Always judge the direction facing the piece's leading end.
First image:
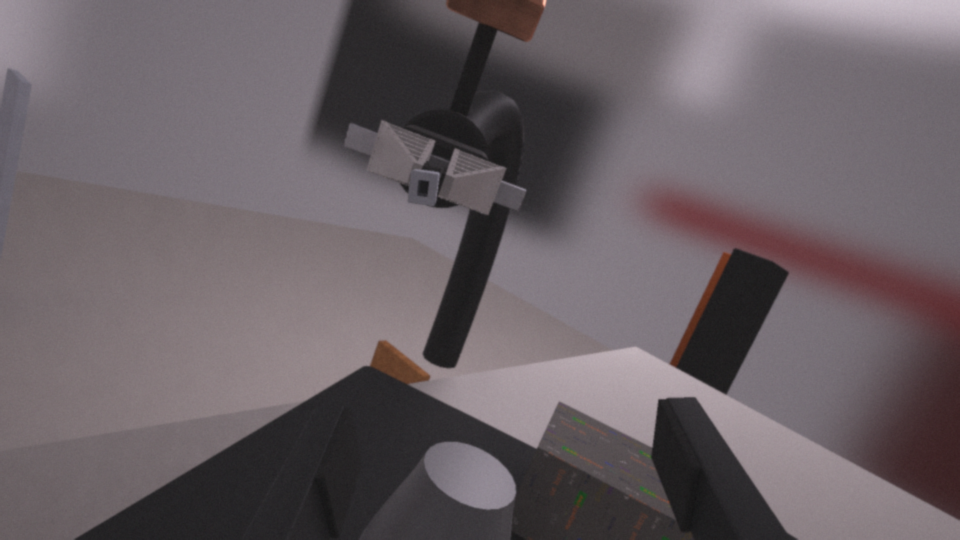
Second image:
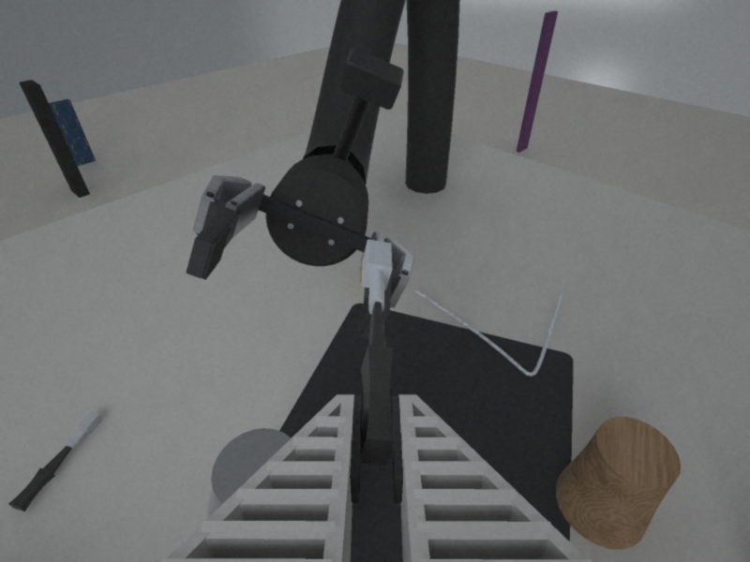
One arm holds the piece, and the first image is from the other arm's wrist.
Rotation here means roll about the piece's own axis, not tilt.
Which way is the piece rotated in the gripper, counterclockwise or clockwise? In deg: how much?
Counterclockwise, 12.0 deg
